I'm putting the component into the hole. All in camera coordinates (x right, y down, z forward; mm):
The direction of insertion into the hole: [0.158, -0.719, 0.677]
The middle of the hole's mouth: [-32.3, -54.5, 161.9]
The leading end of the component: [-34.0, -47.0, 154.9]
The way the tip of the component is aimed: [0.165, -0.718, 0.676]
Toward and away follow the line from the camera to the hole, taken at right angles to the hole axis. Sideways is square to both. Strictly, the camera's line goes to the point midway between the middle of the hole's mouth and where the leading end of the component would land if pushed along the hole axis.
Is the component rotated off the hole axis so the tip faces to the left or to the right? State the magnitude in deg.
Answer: 0°
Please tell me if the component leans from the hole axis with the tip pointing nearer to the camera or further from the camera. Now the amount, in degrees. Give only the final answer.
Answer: 0°
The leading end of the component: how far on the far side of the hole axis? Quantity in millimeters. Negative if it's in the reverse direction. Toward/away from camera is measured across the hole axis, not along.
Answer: 0
